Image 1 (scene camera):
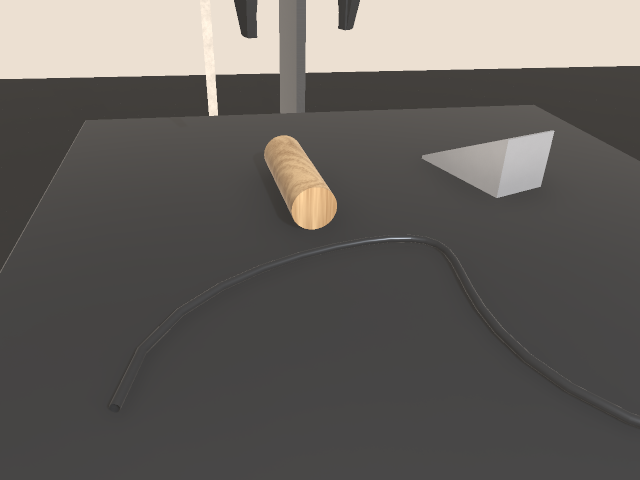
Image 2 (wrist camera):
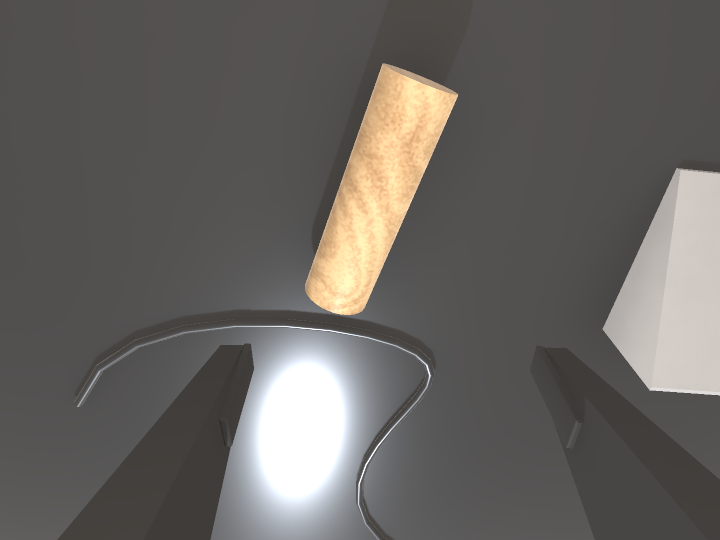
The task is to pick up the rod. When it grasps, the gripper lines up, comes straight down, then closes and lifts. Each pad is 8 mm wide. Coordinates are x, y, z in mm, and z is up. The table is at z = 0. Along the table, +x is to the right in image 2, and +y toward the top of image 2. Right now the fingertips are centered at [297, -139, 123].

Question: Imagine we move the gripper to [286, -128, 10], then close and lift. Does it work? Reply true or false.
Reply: true

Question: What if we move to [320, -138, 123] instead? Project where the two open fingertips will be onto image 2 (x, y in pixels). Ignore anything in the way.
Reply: [343, 351] and [623, 353]

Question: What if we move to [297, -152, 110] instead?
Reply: [267, 358] and [508, 360]

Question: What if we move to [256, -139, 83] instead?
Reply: [151, 273] and [365, 275]

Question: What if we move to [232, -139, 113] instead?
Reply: [20, 329] and [281, 332]
